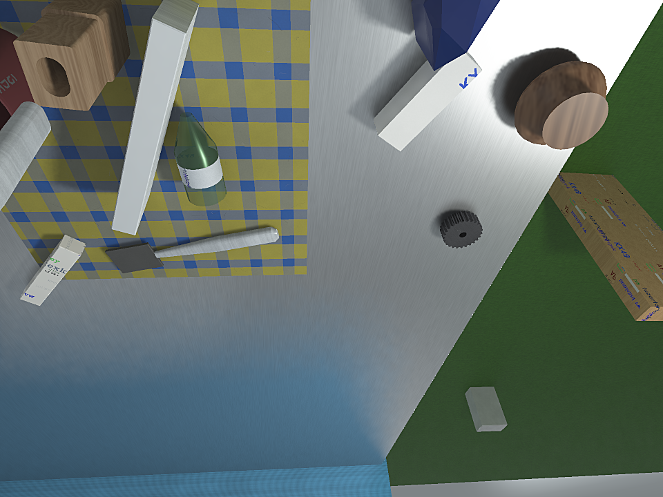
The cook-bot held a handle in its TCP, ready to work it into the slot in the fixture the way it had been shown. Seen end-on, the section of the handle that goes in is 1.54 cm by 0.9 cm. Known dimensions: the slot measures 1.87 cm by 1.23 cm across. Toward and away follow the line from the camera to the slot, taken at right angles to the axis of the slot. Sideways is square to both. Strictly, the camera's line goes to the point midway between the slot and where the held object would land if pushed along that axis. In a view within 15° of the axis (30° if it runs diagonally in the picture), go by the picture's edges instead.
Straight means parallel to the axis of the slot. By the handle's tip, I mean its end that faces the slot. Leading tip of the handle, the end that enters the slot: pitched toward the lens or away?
Away
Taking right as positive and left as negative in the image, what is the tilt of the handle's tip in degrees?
-2°
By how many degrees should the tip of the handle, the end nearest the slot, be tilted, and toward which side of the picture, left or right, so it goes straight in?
2° to the right
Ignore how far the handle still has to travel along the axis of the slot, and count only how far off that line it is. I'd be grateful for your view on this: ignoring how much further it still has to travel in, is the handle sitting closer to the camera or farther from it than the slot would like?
farther
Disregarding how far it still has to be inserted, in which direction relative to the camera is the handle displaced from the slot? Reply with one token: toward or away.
away
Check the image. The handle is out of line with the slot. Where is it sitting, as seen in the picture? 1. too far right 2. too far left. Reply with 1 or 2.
1
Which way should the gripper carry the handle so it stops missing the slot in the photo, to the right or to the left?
It should carry it to the left.
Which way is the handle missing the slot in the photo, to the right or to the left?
It's missing it to the right.
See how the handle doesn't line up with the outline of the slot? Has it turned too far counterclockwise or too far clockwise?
counterclockwise
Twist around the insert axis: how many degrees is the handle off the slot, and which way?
8°, counterclockwise
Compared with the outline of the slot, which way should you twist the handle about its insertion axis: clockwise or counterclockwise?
Twist it clockwise.
